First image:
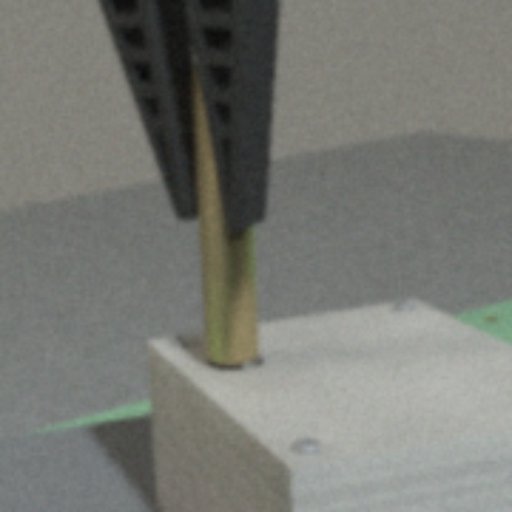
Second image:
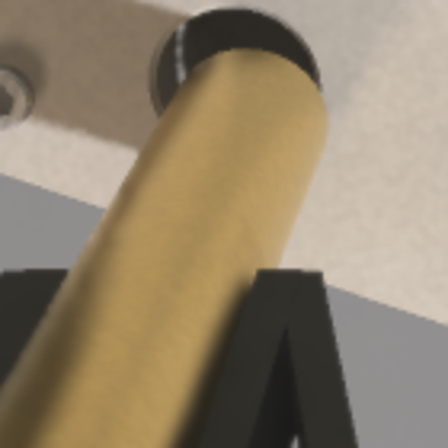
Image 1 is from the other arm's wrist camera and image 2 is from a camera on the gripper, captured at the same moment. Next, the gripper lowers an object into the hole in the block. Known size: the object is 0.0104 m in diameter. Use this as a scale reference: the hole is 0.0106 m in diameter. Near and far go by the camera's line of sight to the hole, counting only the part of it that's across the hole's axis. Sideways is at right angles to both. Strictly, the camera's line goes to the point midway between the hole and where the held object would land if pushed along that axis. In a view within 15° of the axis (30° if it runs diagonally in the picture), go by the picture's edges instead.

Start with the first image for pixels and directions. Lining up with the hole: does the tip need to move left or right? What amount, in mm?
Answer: right, 0.5 mm
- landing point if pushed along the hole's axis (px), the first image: (232, 364)

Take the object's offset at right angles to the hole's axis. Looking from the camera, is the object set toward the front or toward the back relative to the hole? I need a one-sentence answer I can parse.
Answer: It is set toward the front.

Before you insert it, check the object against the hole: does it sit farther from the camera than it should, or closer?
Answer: Closer
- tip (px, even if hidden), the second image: (251, 120)
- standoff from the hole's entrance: 1.7 mm
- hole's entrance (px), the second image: (234, 85)
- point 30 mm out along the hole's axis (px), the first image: (227, 213)
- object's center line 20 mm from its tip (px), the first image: (227, 257)
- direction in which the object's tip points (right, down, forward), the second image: [-0.01, -0.30, 0.95]
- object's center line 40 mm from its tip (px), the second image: (115, 398)
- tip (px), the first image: (232, 356)

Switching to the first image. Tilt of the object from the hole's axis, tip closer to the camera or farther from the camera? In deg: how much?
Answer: farther, 1°
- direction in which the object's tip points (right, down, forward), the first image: [0.08, 0.97, 0.22]
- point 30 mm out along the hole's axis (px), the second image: (131, 268)
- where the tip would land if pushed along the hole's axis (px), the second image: (256, 110)
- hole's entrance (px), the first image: (235, 360)
